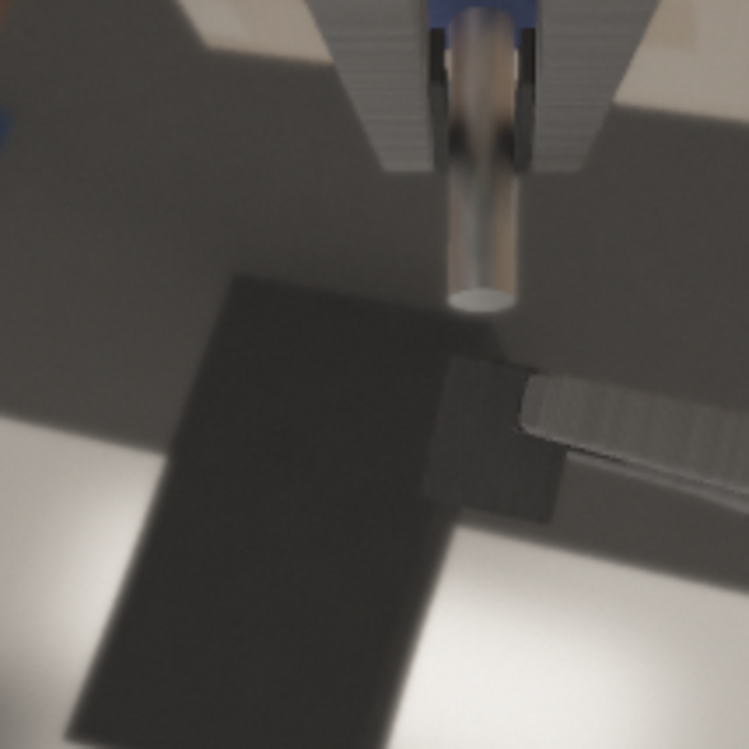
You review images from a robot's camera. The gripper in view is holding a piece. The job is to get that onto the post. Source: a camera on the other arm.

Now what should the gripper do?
Swing the piece's tail end 13° right and 12° to the near side, pivoting on its leading end. Move the piece 4 mm left. Then guide it straight on.

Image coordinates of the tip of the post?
[482, 300]

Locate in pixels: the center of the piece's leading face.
[515, 369]

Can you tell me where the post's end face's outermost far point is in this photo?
[482, 311]

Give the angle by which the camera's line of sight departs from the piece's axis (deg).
85°

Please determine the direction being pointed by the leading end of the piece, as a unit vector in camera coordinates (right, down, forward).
[0.22, -0.98, 0.02]

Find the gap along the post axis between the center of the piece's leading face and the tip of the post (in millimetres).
8 mm

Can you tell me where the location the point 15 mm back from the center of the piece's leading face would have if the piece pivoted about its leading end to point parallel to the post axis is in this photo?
[516, 509]

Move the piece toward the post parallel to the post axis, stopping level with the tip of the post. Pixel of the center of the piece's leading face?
[515, 299]
